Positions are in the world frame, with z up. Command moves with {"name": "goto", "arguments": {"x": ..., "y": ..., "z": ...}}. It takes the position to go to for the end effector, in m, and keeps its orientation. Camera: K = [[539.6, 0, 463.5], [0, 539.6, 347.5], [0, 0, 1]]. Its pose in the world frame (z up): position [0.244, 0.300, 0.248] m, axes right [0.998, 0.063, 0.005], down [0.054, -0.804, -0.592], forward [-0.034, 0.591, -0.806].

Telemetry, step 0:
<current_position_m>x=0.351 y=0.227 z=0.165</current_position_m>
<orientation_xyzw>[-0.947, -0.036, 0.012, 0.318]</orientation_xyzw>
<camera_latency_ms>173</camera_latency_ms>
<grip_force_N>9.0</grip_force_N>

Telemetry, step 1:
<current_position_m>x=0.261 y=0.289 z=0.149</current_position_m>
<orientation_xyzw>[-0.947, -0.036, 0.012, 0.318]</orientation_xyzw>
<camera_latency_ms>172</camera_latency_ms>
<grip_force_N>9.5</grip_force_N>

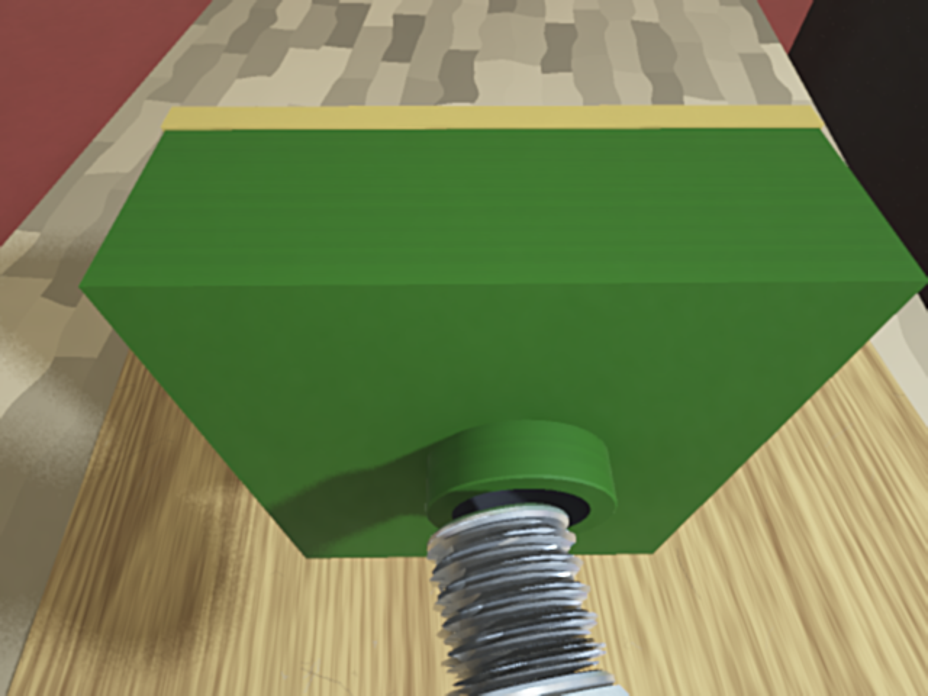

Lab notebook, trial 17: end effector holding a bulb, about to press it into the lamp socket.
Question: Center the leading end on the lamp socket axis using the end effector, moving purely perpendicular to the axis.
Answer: {"name": "goto", "arguments": {"x": 0.266, "y": 0.289, "z": 0.141}}
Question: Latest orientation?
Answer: [-0.947, -0.036, 0.012, 0.318]
